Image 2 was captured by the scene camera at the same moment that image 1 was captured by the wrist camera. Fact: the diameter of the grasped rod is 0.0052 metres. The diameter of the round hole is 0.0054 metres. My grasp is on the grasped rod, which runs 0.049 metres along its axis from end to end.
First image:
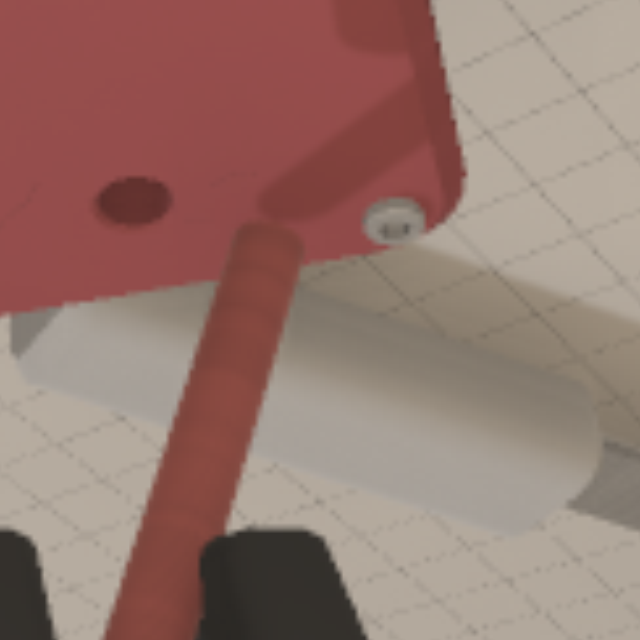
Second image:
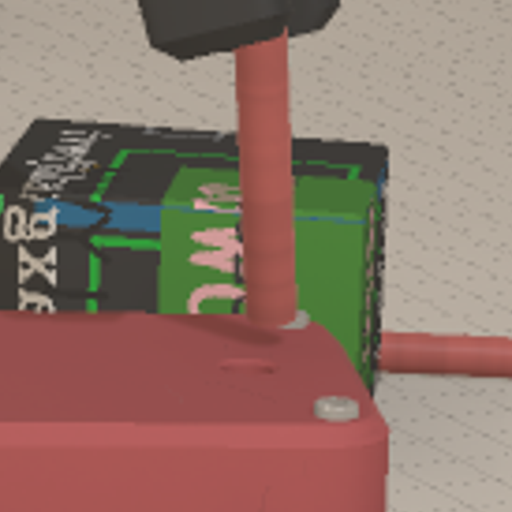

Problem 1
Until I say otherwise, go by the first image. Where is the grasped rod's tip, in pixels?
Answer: (268, 245)
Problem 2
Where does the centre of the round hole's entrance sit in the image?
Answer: (135, 206)
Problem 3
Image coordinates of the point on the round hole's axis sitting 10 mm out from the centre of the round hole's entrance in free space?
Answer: (139, 311)
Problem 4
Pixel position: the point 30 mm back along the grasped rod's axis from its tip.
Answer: (165, 584)
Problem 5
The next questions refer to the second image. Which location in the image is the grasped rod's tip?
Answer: (271, 314)
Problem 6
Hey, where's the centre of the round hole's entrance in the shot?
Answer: (247, 366)
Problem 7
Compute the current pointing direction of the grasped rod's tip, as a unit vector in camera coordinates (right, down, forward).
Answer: [-0.07, 0.83, 0.55]
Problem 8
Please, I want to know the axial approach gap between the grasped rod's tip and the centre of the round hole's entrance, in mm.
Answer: 3 mm
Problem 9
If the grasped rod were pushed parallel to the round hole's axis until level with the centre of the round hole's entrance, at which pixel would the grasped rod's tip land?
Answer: (270, 344)
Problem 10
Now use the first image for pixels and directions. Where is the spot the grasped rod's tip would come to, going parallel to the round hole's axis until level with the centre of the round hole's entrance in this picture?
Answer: (265, 213)
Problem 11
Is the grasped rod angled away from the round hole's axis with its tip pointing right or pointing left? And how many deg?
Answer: Right, 16°
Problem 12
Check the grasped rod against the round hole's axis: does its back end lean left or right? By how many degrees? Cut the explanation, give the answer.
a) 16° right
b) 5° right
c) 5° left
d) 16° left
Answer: d
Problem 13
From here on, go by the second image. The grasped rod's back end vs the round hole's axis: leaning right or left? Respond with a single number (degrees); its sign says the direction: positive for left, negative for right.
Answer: 4
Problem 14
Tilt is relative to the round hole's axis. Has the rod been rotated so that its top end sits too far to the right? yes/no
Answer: no
